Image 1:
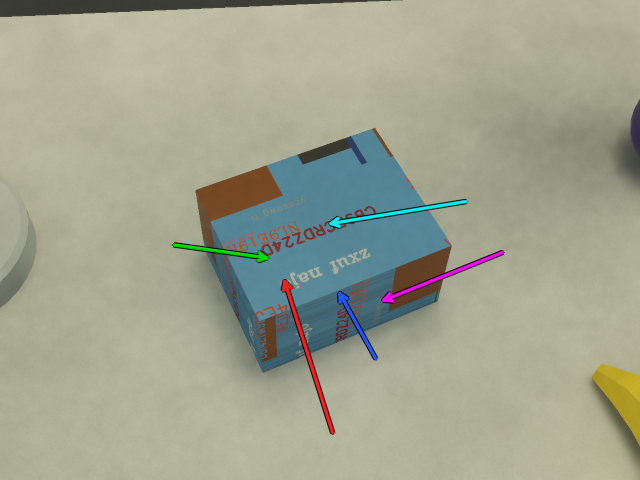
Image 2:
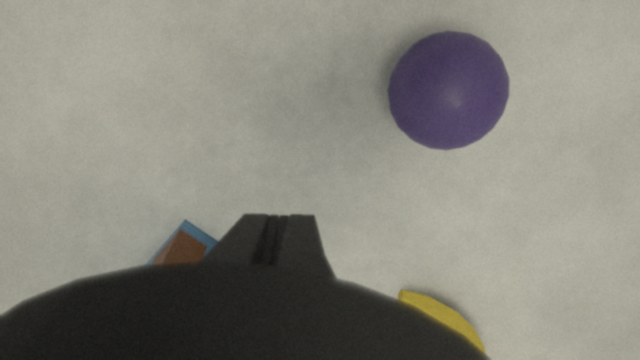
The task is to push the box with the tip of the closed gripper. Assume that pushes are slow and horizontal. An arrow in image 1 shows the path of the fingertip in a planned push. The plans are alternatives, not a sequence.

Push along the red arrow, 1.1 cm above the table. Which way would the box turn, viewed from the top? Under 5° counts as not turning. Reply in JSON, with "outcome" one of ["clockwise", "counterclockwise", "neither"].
{"outcome": "clockwise"}

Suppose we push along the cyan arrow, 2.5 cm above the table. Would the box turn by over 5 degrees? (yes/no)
yes
